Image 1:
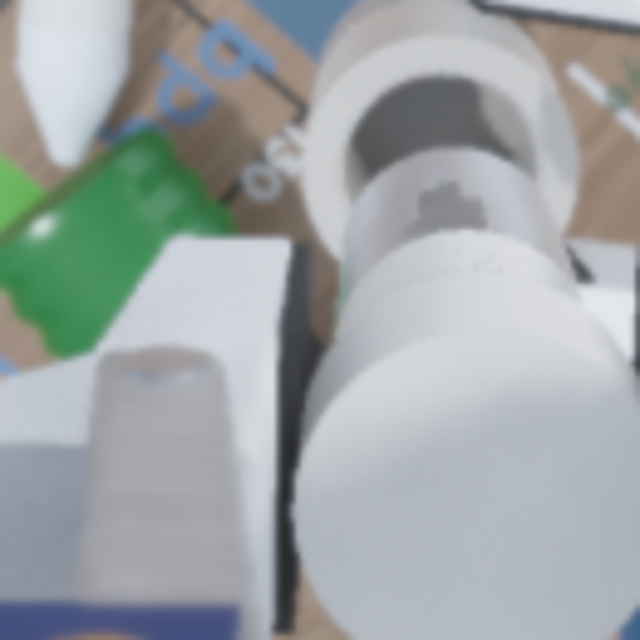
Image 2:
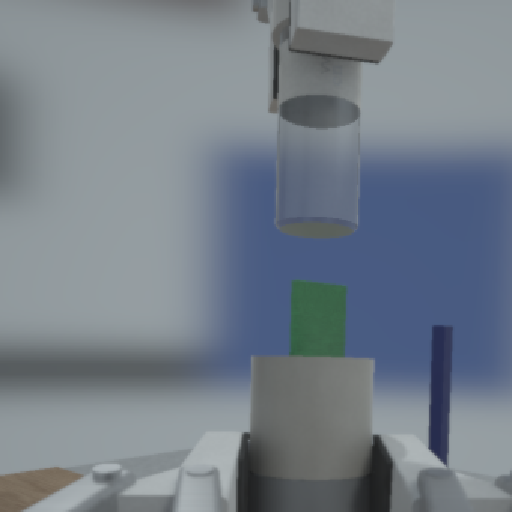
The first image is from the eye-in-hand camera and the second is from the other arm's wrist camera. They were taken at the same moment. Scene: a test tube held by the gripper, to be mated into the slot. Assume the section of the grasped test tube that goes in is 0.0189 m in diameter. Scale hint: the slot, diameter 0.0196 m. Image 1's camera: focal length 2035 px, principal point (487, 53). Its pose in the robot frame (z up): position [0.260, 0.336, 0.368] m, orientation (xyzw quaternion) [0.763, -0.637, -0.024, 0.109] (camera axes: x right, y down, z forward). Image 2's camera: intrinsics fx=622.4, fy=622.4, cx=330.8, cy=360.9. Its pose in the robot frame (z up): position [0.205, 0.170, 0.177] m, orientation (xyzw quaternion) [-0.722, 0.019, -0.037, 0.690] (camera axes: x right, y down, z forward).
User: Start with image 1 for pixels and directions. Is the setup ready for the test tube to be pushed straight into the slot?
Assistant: Yes. It's lined up and straight, so slide it straight in.
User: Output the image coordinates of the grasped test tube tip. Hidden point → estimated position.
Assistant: (451, 251)
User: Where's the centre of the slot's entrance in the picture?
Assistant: (441, 170)
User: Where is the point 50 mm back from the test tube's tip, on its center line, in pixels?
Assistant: (480, 476)
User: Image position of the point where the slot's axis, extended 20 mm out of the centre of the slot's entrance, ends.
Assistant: (446, 223)
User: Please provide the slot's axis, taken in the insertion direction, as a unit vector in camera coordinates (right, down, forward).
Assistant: [-0.05, -0.19, 0.98]
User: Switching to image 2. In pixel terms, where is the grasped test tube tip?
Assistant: (316, 230)
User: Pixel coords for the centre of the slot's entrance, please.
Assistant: (313, 357)
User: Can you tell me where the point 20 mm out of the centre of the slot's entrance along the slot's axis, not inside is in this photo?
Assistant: (315, 270)
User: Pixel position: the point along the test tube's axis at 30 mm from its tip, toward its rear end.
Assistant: (319, 99)
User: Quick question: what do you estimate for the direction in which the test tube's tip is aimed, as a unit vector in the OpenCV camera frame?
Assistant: [-0.03, 1.00, -0.01]
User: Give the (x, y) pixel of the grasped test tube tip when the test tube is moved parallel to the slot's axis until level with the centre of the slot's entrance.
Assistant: (313, 357)
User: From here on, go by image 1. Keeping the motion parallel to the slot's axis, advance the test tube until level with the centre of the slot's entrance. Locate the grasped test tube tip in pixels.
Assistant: (442, 170)
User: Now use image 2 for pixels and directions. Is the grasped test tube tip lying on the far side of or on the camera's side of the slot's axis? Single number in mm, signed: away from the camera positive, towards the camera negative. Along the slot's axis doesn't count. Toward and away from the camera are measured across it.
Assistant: 0
